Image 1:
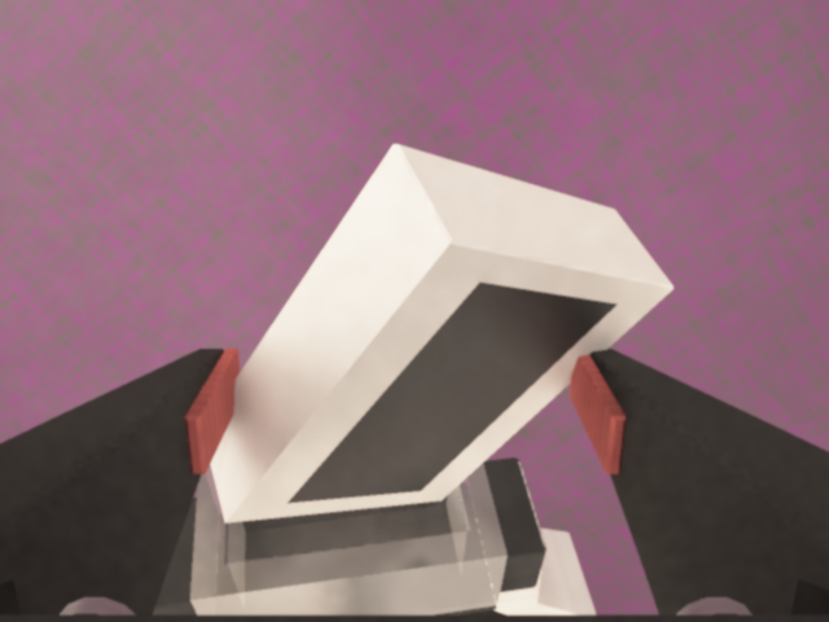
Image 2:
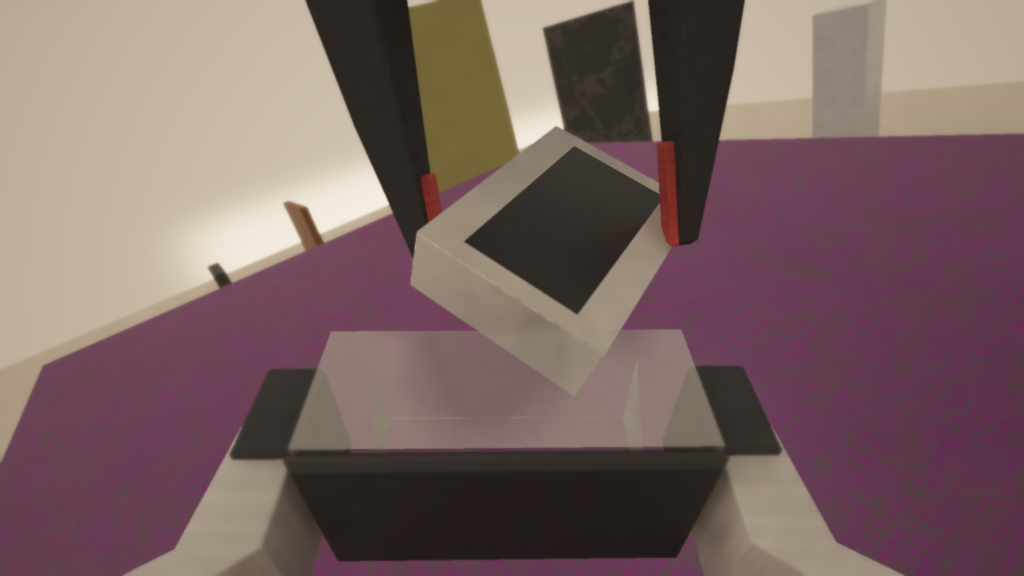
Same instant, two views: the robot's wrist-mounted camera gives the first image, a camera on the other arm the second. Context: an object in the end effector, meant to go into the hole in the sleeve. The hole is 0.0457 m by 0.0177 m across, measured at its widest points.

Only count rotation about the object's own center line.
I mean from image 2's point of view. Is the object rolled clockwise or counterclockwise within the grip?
clockwise
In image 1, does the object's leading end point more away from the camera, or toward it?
away
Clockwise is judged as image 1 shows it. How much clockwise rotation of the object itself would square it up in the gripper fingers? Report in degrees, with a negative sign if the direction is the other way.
+25
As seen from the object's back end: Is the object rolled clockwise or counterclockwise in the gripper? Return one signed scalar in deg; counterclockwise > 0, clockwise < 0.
+25
